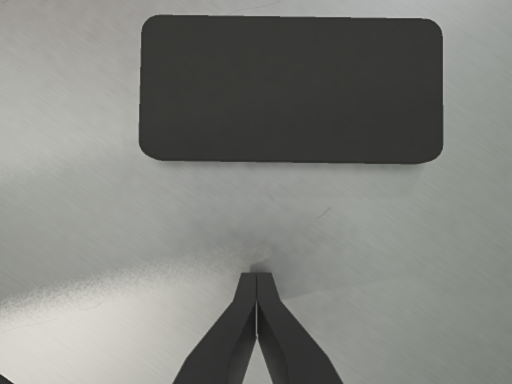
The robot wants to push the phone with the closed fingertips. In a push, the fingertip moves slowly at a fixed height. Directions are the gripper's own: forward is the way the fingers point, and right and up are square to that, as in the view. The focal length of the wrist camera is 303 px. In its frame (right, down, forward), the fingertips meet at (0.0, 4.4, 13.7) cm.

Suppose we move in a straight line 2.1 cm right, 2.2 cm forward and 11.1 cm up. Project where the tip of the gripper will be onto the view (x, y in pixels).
(299, 43)

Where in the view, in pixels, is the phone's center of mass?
(290, 91)

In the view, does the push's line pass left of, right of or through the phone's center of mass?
Through it

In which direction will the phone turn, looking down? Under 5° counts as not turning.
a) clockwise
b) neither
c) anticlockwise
b
